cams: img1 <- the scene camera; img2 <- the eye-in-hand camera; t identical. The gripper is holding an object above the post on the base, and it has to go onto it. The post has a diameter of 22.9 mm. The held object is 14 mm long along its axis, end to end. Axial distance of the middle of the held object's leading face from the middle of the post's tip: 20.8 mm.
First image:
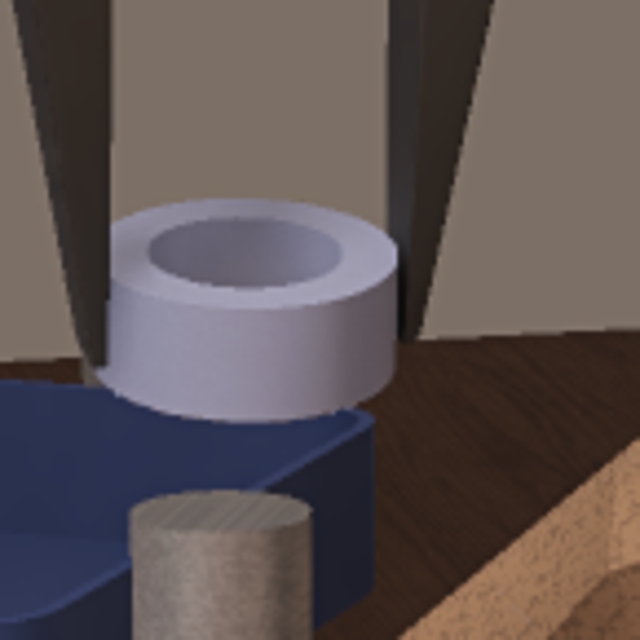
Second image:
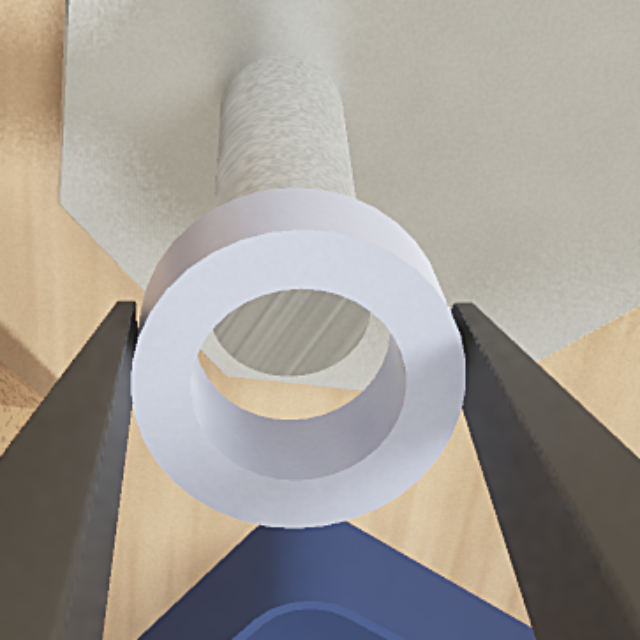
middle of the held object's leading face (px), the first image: (244, 364)
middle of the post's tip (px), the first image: (220, 511)
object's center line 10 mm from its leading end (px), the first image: (244, 287)
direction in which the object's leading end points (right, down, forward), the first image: [-0.02, 0.84, 0.53]
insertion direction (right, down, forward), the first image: [0.01, 0.93, 0.38]
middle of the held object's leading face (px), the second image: (292, 333)
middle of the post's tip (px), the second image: (290, 312)
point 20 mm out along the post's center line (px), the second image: (293, 399)
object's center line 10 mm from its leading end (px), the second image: (296, 370)
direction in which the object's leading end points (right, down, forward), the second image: [-0.02, -0.45, 0.89]
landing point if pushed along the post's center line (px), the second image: (288, 246)
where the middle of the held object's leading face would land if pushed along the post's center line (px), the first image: (246, 530)

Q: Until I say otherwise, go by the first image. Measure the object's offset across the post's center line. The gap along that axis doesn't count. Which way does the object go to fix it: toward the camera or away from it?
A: Away from the camera, 10.3 mm.

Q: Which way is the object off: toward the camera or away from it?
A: Toward the camera, 10.3 mm.

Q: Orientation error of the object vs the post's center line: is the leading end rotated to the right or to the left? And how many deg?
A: left, 1.5 degrees

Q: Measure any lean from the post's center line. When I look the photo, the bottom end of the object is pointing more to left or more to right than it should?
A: left

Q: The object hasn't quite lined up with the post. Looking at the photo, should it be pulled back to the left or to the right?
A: It should be pulled back to the left.

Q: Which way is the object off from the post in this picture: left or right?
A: right

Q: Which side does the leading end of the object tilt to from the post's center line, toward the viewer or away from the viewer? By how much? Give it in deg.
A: away, 10.1 degrees

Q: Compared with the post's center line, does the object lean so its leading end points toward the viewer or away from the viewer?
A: away
